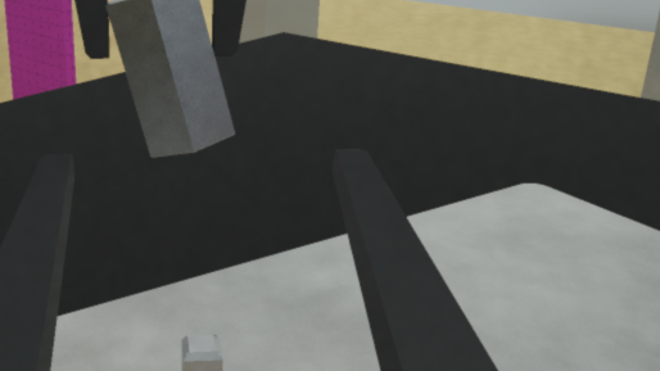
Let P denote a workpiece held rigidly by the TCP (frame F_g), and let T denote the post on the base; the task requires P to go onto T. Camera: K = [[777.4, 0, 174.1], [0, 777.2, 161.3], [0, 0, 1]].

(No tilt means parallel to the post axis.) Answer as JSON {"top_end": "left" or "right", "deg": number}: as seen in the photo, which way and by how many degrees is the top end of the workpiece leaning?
{"top_end": "left", "deg": 15.3}
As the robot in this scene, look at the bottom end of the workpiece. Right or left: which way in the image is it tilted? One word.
right
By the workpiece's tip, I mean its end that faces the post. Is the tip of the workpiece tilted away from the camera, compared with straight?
No
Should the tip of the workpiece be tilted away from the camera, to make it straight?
Yes
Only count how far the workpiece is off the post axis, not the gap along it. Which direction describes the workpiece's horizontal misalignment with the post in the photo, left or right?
Left
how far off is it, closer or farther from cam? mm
farther, 5.5 mm
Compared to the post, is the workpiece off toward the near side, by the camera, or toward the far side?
Toward the far side, 5.5 mm.
